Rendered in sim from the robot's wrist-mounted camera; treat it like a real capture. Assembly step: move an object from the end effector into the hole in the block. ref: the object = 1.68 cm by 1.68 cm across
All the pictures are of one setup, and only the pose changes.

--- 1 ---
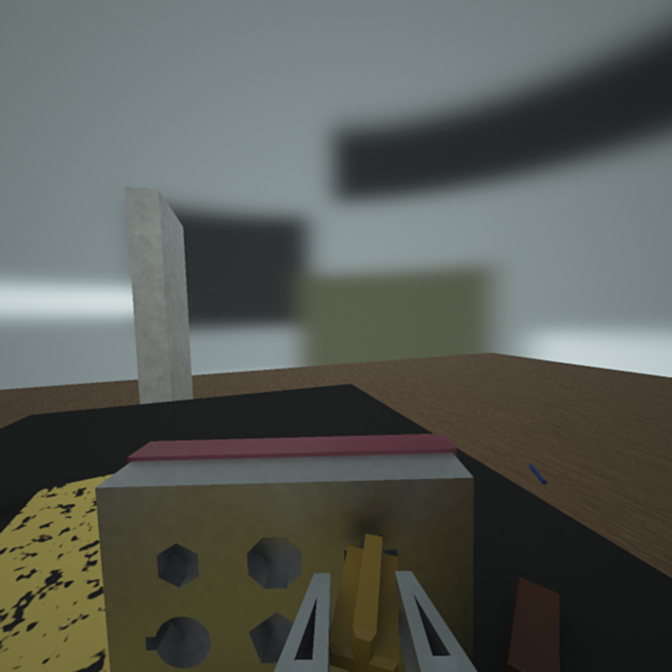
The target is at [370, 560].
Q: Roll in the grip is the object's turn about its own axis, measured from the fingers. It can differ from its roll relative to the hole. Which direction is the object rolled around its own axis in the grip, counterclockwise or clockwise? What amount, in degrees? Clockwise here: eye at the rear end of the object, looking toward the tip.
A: 5.5° clockwise

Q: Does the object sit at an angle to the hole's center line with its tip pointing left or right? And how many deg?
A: 11.5° right

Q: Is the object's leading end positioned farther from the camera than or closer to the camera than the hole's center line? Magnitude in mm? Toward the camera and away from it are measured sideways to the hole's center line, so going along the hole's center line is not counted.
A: 6.1 mm closer

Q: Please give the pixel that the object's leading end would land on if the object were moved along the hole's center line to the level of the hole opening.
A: [370, 544]

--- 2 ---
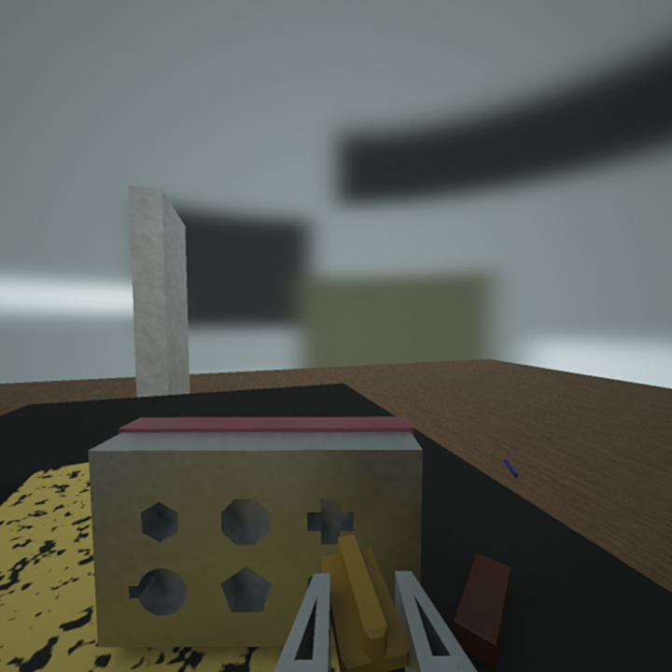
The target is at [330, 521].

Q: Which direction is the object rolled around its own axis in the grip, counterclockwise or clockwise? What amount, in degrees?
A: 0.0°

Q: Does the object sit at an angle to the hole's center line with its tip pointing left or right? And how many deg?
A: 11.0° left

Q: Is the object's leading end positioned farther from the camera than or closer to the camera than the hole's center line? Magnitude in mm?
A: 1.2 mm closer

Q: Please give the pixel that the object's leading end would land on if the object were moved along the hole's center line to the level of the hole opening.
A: [344, 518]

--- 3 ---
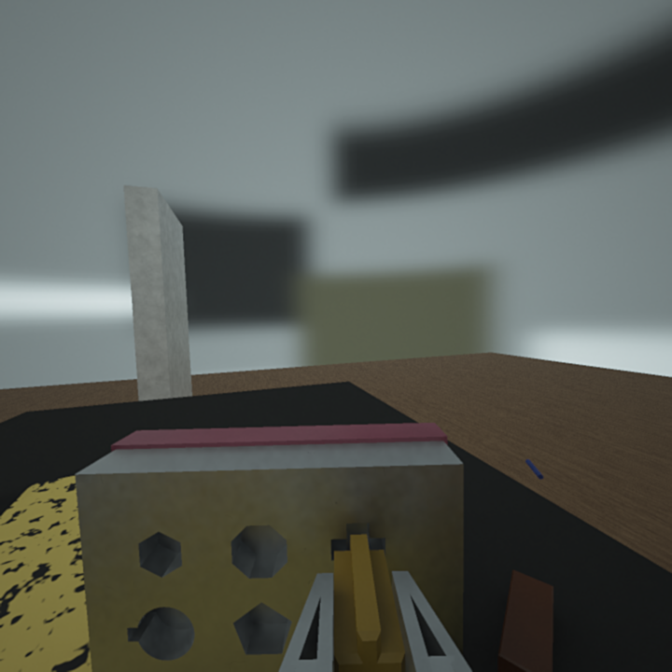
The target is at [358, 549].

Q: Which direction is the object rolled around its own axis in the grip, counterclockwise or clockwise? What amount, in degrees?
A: 0.0°

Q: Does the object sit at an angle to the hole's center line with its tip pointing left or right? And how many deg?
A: 0.0°

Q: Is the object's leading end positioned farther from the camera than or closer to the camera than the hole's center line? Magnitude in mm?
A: 0.0 mm

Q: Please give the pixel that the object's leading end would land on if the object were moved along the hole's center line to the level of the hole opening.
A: [358, 549]

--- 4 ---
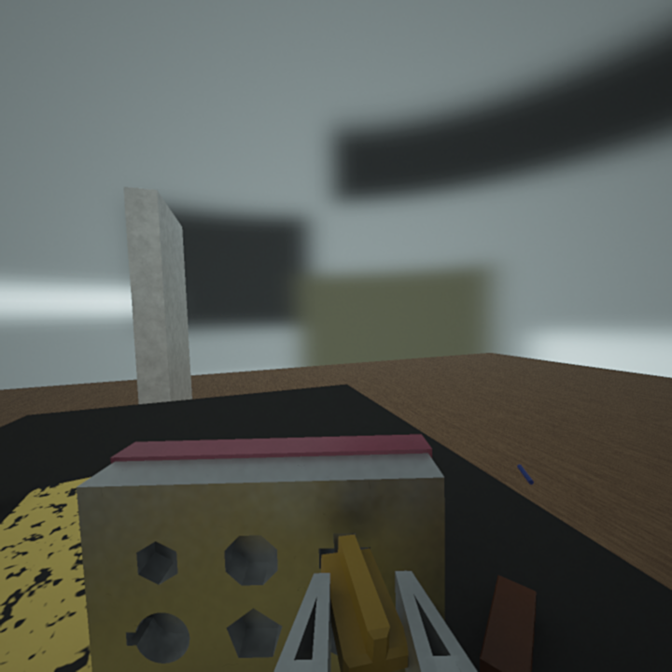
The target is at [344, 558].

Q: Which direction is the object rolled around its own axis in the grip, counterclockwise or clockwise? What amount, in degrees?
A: 3.6° clockwise

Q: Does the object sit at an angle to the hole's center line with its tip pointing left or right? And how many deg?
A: 12.0° left

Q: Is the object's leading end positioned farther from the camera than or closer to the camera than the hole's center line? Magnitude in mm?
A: 7.6 mm closer

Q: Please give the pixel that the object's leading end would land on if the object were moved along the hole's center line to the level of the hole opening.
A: [344, 538]

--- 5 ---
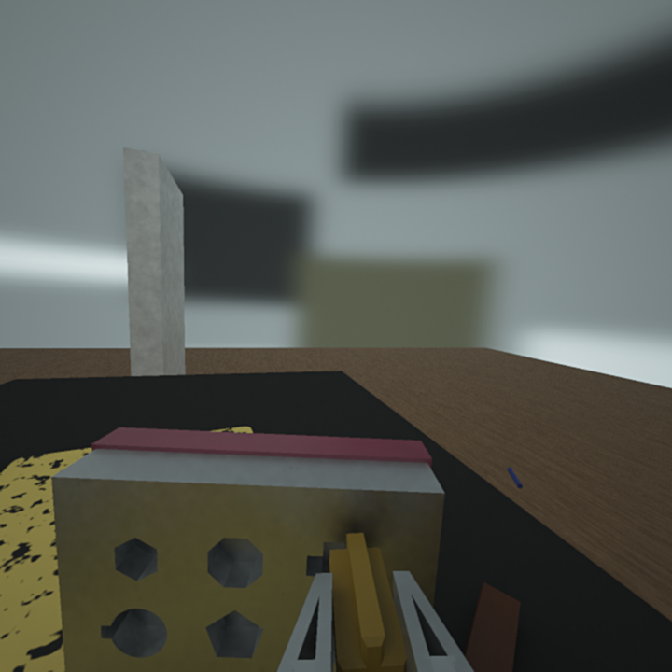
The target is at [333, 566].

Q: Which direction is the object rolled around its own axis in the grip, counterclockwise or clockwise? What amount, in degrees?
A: 2.3° clockwise

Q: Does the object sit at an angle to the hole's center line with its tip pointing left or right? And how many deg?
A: 3.8° left

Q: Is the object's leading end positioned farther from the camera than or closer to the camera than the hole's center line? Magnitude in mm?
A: 8.0 mm closer

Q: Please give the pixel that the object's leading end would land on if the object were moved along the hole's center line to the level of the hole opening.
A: [353, 545]

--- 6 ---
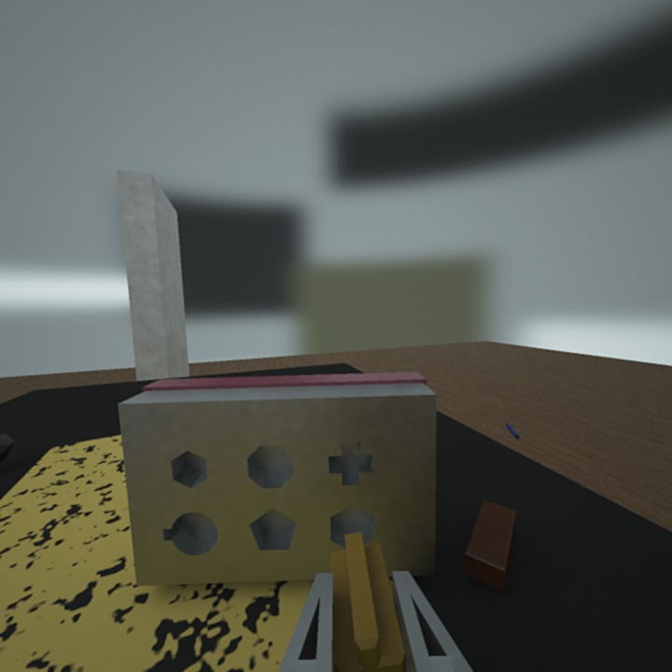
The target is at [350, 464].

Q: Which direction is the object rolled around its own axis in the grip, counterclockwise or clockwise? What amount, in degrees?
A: 6.5° counterclockwise

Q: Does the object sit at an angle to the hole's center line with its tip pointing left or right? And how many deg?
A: 1.5° left

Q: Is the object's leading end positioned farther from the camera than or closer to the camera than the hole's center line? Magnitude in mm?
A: 15.5 mm farther

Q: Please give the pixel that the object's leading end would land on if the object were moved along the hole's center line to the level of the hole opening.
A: [350, 498]

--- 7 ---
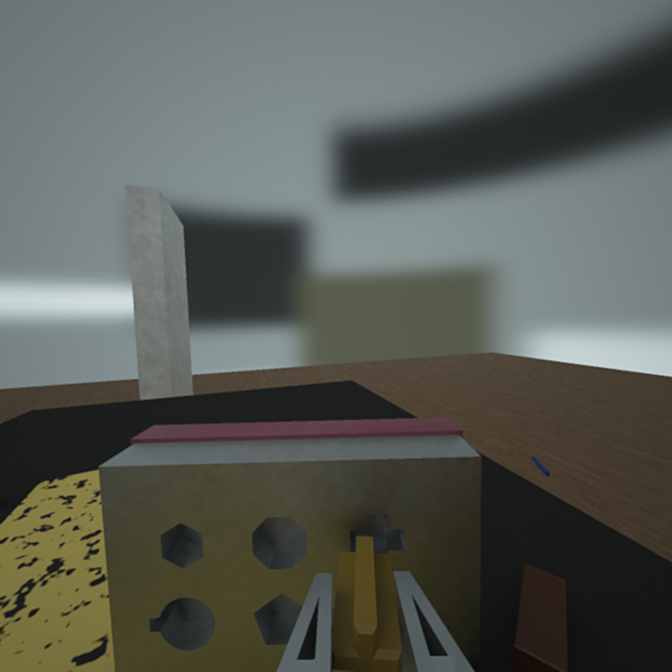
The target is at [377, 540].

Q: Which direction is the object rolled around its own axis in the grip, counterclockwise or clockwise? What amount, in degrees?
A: 0.2° clockwise

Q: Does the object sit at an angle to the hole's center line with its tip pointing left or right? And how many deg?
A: 4.7° right

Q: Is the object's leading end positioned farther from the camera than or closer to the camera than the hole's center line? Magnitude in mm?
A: 2.1 mm farther

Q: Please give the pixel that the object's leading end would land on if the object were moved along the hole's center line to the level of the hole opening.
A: [363, 548]

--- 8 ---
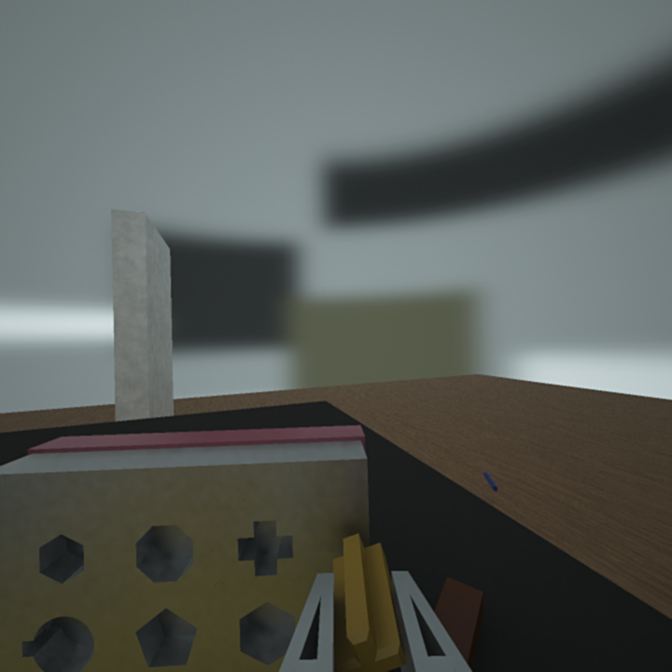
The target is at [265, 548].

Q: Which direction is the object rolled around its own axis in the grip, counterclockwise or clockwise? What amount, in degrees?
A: 18.8° counterclockwise

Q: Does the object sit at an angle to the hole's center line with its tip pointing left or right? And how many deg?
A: 1.7° right

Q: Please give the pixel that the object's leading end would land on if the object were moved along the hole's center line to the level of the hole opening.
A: [357, 546]
